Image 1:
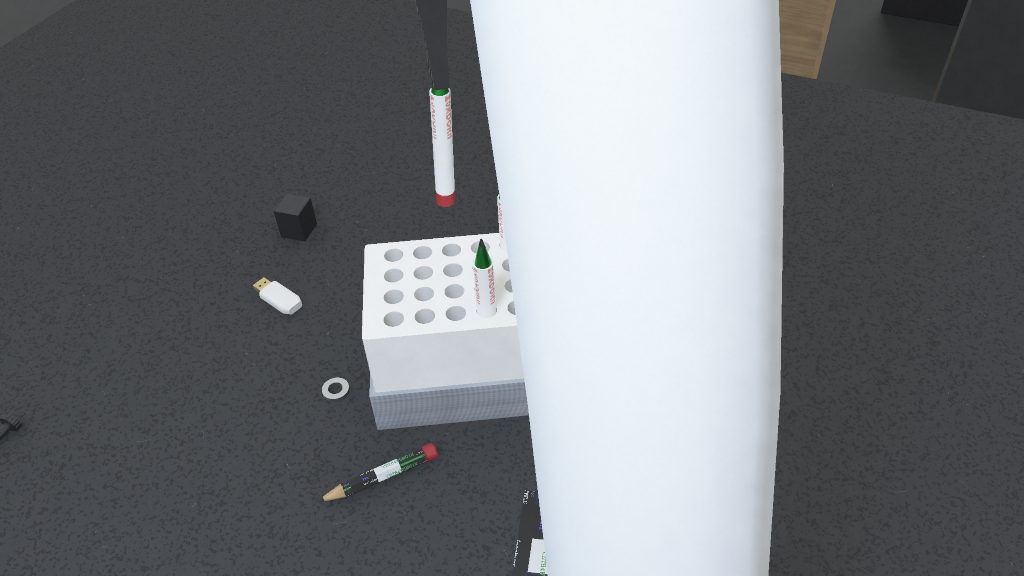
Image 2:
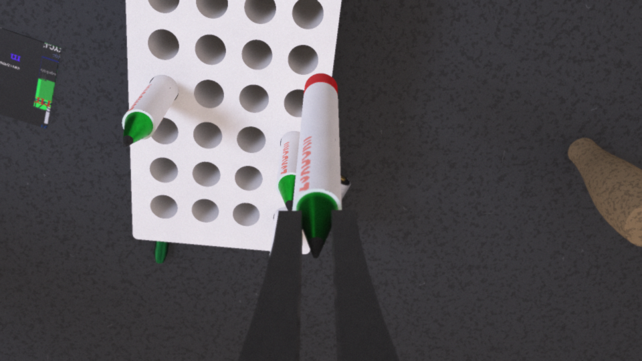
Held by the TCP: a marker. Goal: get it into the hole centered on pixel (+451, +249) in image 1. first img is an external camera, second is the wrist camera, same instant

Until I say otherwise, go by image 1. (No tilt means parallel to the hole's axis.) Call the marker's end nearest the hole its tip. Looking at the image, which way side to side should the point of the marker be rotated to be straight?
Right

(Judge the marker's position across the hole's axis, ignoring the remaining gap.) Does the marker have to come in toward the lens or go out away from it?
in
